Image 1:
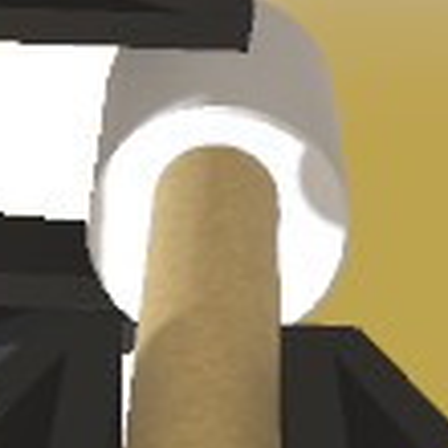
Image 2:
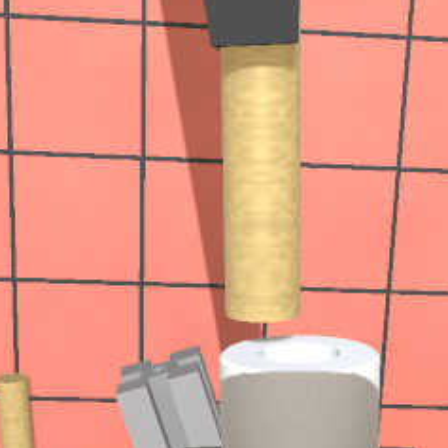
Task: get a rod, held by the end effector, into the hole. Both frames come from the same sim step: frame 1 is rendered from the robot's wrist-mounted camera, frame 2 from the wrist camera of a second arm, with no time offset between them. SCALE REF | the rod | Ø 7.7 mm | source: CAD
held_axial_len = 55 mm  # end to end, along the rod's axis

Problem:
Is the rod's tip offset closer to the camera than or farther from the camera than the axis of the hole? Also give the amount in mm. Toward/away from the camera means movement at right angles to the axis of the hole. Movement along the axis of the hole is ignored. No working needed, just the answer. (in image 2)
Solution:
0 mm

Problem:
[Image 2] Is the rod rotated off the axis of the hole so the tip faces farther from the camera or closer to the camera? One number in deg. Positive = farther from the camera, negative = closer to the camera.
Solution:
1
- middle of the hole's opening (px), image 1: [218, 232]
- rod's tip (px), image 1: [216, 202]
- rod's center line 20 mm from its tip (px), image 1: [208, 346]
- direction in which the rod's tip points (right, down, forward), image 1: [0.03, -0.35, 0.94]
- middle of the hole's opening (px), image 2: [299, 352]
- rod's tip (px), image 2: [263, 313]
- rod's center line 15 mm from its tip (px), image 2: [261, 166]
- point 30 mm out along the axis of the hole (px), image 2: [299, 54]
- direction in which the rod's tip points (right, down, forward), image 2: [0.00, 0.97, 0.26]
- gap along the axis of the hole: 4 mm
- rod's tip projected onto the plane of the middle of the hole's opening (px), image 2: [263, 353]
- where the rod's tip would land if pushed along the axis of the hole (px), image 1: [216, 176]

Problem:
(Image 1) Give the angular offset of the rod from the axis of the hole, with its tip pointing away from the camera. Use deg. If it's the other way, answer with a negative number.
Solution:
0
